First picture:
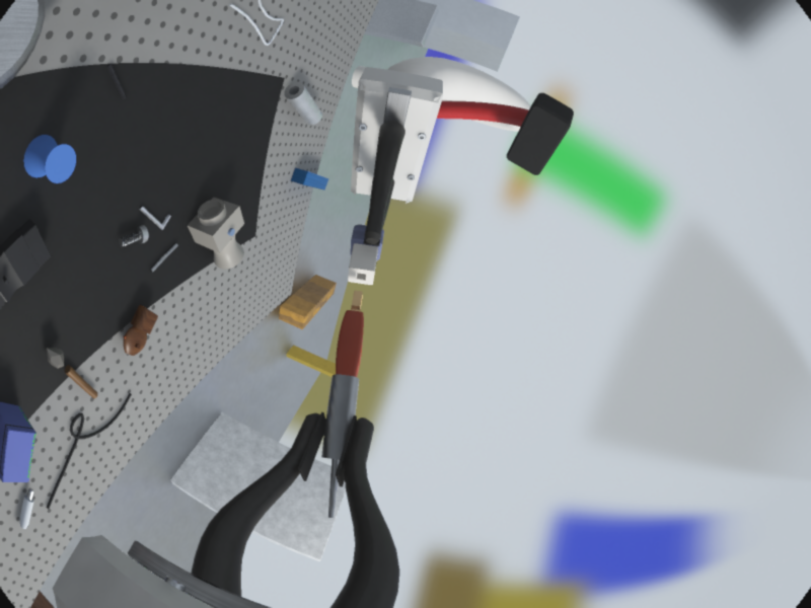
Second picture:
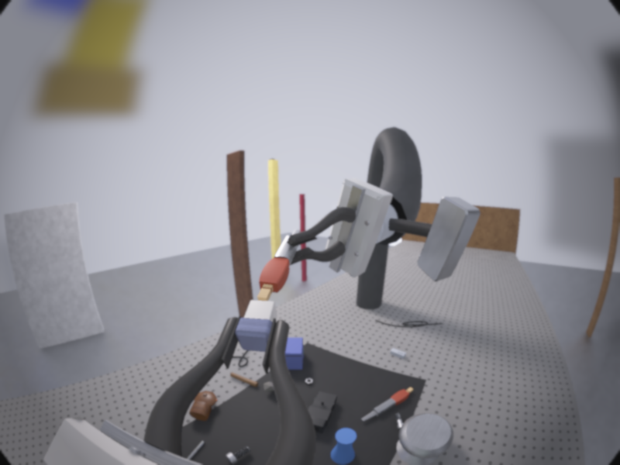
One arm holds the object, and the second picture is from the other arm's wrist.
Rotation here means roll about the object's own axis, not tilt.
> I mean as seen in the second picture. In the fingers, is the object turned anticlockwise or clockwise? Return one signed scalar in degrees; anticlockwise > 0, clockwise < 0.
13

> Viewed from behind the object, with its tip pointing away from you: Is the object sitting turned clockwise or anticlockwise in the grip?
clockwise
